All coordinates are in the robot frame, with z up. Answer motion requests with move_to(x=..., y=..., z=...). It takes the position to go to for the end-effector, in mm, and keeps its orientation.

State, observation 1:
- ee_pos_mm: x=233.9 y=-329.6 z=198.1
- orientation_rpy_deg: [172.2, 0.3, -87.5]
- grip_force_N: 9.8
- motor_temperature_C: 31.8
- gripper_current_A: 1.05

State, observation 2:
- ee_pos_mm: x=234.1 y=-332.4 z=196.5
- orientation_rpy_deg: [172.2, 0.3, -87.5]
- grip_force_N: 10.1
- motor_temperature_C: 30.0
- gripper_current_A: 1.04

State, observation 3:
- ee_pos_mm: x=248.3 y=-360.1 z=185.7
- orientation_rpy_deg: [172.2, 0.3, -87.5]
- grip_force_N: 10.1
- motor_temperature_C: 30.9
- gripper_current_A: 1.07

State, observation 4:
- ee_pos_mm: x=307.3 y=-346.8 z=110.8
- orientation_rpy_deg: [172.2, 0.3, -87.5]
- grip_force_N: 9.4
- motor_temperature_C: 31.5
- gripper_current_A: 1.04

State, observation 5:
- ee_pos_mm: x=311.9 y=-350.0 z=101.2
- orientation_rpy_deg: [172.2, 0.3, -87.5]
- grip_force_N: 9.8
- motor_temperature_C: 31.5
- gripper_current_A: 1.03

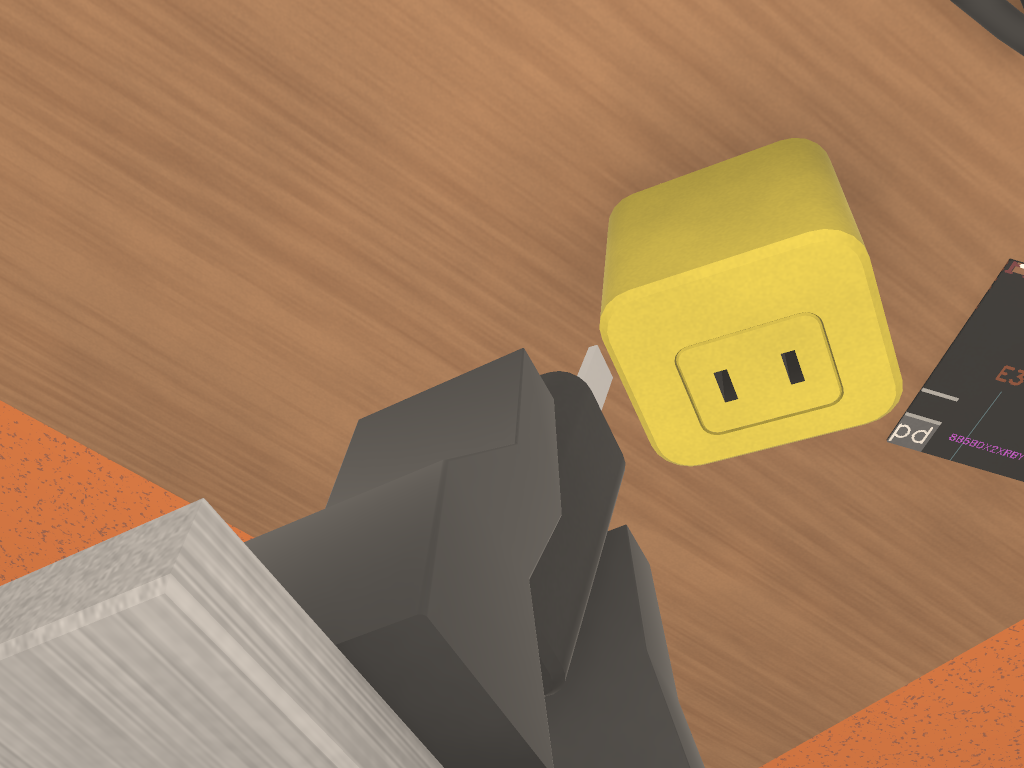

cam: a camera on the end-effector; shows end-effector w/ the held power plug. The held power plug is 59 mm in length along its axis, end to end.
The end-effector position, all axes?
x=311.9 y=-350.0 z=101.2
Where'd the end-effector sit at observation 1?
x=233.9 y=-329.6 z=198.1
